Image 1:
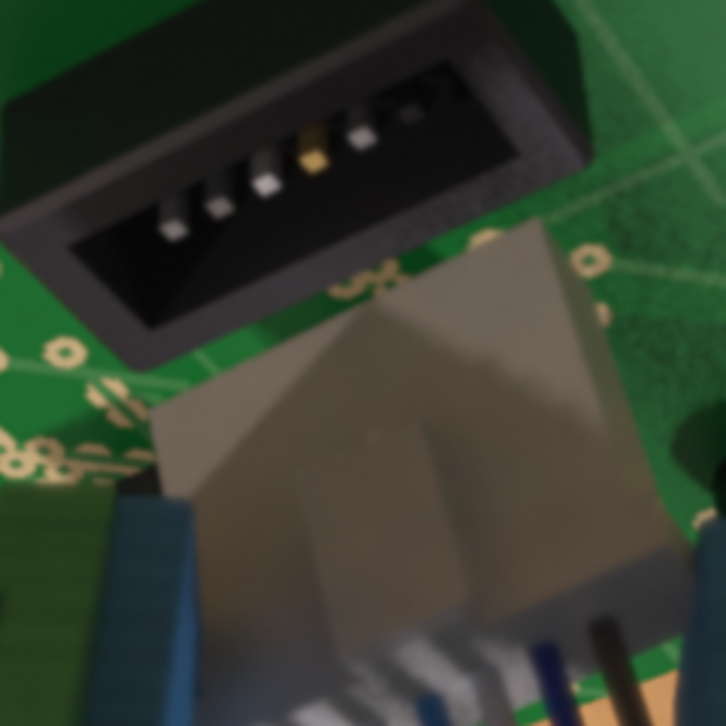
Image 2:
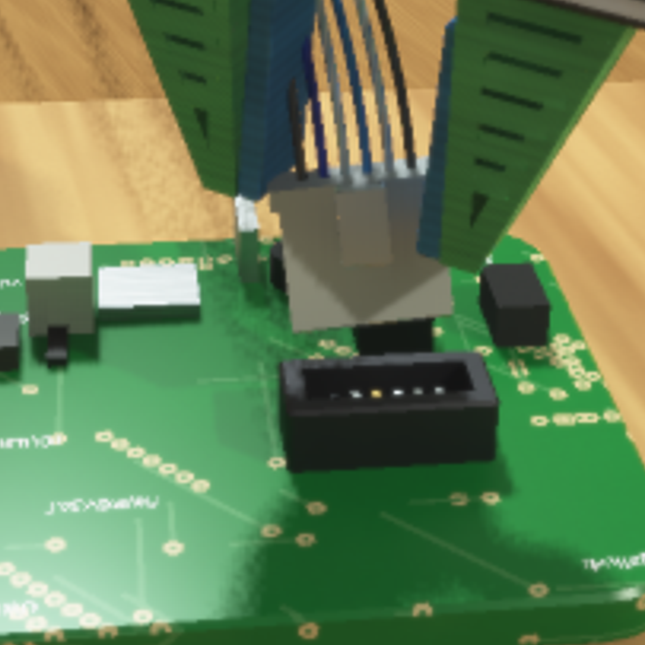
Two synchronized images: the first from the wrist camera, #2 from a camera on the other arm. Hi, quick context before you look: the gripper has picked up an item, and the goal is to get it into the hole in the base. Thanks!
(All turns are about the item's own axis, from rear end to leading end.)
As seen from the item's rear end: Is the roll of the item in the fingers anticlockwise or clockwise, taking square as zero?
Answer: Anticlockwise
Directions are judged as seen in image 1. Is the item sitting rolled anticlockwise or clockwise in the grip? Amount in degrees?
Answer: Anticlockwise, 27 degrees
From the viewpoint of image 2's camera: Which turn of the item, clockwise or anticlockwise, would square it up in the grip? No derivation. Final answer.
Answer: Clockwise
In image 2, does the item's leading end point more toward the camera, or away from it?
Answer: Away
